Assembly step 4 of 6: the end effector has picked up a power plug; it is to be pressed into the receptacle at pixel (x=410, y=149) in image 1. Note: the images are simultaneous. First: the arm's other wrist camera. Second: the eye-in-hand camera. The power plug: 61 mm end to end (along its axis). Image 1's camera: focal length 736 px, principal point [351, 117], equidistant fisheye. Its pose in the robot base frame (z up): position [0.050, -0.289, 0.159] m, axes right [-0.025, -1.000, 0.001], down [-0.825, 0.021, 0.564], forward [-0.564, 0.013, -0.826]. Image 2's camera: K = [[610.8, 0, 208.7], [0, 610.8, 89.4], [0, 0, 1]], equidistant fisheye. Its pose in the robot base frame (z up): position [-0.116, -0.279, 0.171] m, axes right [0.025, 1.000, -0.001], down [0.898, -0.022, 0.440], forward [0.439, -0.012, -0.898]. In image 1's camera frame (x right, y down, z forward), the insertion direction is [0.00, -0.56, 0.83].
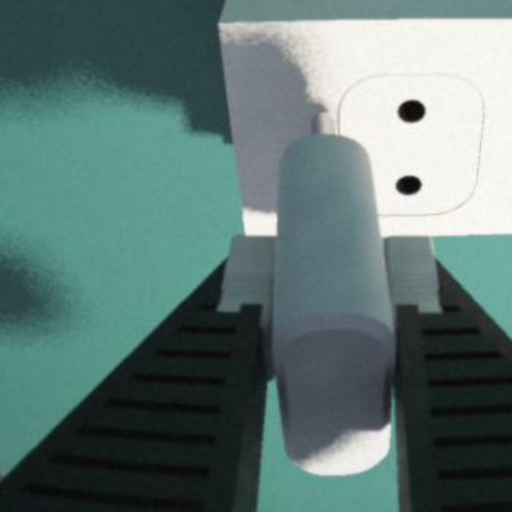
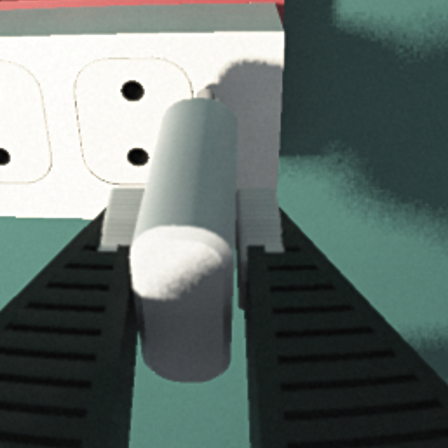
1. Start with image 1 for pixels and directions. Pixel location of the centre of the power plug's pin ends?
[323, 159]

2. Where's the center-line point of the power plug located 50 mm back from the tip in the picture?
[333, 353]

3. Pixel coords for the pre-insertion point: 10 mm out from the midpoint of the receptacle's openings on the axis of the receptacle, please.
[413, 180]

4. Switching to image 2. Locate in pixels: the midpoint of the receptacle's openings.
[135, 125]

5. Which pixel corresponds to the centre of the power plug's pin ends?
[205, 129]

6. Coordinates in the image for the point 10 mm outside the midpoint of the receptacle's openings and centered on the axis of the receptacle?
[130, 145]

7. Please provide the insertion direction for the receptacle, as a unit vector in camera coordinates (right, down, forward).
[0.00, -0.44, 0.90]

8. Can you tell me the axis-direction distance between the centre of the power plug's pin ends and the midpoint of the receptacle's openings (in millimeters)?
2.8 mm

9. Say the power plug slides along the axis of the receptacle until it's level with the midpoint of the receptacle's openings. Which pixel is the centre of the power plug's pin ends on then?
[205, 124]

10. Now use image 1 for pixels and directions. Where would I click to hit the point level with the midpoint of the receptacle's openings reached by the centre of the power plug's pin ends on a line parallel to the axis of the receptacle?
[324, 151]

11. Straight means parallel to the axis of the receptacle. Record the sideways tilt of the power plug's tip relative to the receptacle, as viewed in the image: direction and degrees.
Left, 3.2°

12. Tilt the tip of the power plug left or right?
Right

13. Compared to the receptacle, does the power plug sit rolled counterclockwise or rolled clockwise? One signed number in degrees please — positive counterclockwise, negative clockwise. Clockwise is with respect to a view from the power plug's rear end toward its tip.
-0.9

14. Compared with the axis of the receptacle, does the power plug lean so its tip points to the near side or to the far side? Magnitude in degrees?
Far side, 1.6°

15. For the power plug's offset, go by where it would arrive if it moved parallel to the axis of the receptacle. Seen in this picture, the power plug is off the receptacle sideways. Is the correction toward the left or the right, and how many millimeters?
Toward the right, 17.7 mm

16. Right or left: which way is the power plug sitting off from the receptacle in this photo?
left
